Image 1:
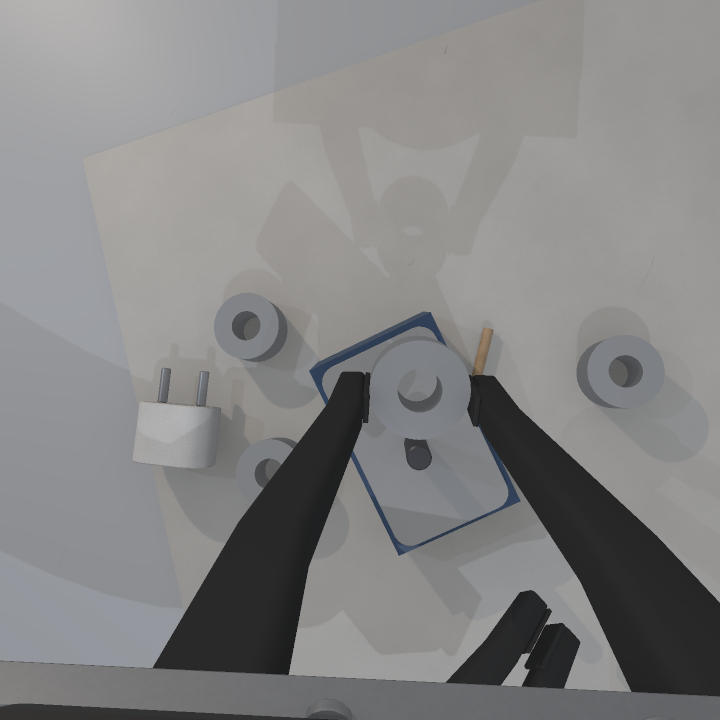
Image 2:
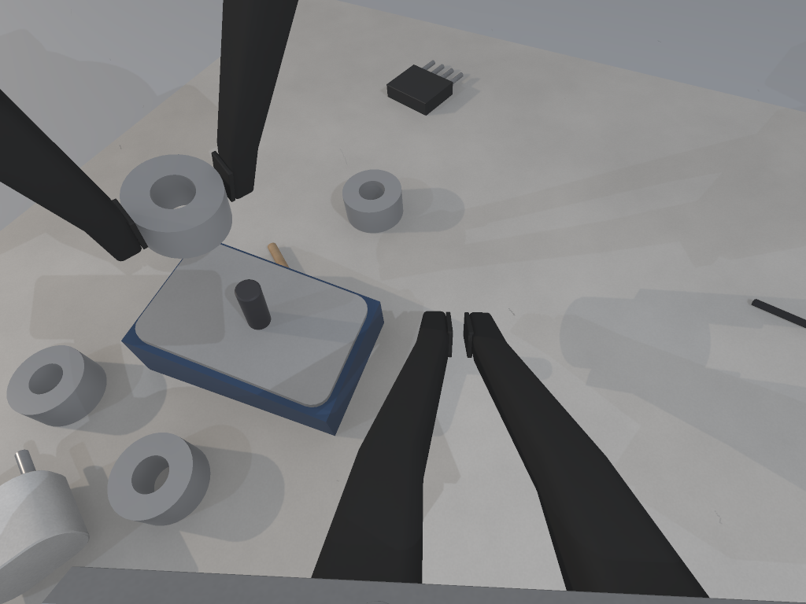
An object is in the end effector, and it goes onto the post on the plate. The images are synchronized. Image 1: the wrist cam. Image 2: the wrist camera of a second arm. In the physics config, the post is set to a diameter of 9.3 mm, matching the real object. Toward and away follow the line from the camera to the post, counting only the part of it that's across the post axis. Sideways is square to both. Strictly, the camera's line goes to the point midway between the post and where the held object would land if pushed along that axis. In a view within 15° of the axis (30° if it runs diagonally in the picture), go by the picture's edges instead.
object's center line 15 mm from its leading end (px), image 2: (174, 194)
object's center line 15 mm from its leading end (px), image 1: (419, 389)
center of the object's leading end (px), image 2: (186, 220)
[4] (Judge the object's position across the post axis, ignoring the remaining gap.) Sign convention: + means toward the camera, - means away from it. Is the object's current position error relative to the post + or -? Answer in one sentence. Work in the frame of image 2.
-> The error is -.
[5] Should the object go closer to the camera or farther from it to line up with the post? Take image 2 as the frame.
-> Closer
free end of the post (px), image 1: (419, 458)
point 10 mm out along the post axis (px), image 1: (421, 465)
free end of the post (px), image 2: (247, 289)
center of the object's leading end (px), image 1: (416, 381)
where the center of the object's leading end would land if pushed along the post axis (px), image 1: (414, 378)
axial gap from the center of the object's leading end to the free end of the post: 12.3 mm
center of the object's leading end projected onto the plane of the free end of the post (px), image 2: (196, 241)
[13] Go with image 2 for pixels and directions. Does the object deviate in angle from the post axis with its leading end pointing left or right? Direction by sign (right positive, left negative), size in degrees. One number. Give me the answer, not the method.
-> -2
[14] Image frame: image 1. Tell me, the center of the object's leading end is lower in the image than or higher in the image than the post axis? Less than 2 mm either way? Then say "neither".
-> higher
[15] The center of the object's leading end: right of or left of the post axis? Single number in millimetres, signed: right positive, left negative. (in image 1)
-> -1.9
